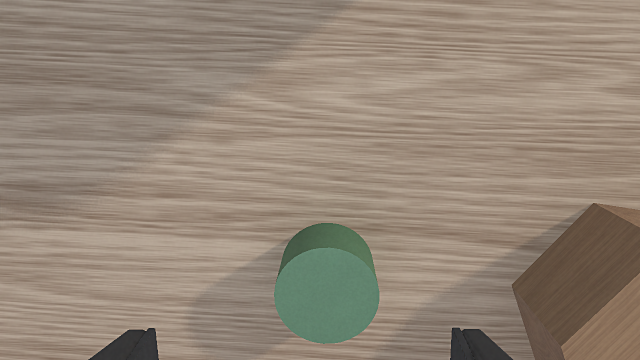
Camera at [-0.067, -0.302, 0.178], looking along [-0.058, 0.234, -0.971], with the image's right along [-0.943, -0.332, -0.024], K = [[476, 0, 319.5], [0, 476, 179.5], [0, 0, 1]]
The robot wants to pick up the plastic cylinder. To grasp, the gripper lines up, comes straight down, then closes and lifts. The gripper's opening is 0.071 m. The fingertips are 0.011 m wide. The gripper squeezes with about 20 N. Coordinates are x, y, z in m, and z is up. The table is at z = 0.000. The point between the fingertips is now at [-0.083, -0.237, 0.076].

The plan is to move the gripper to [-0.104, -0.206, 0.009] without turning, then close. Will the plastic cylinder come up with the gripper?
No.

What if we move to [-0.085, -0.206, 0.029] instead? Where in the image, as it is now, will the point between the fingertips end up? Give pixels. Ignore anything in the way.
[289, 345]

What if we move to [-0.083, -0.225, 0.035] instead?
[298, 305]
